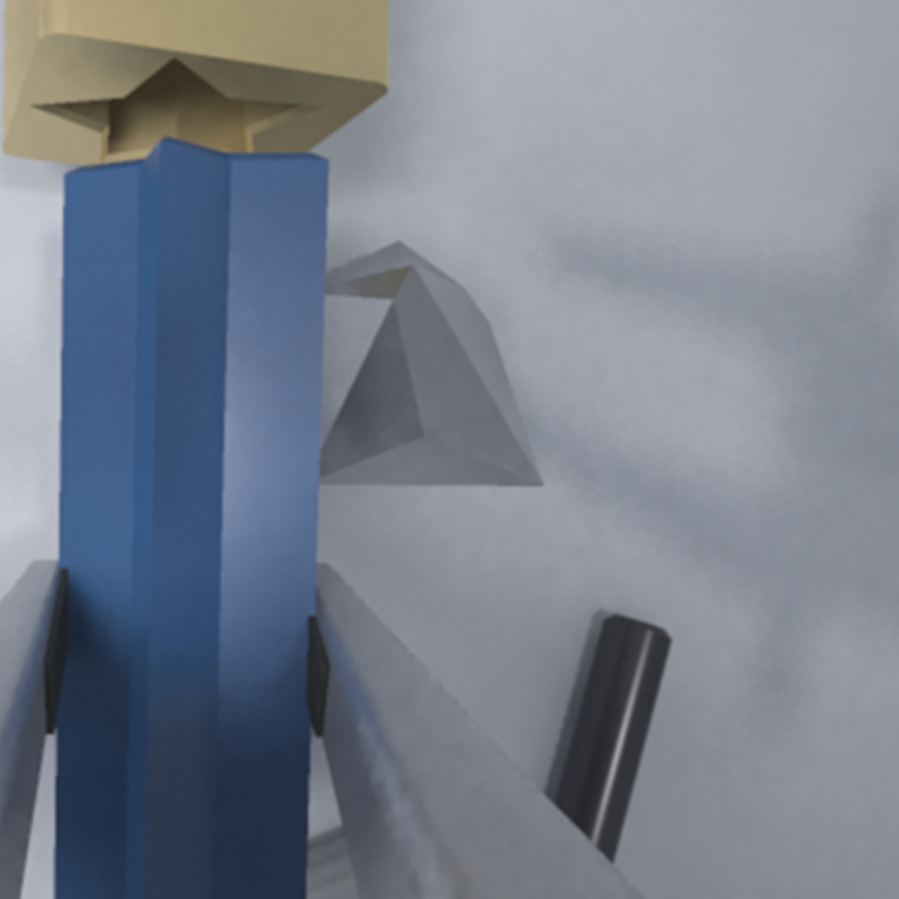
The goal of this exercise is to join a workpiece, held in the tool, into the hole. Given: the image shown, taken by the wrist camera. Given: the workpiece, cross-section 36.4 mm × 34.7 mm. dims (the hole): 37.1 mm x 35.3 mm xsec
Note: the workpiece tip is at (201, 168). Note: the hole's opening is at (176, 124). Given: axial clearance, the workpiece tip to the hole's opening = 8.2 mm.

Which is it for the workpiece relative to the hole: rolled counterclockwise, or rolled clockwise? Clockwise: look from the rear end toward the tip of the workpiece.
counterclockwise
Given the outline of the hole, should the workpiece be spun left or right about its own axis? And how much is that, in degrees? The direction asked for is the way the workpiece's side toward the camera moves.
right, 16°
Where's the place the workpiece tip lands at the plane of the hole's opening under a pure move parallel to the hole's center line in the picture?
(202, 110)
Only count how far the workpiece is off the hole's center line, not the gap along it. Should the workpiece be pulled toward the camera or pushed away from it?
pushed
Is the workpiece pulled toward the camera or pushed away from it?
pulled
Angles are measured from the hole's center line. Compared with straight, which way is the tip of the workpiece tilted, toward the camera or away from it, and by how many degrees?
Toward the camera, 5°
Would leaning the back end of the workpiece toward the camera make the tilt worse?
No
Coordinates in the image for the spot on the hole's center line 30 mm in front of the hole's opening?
(172, 330)
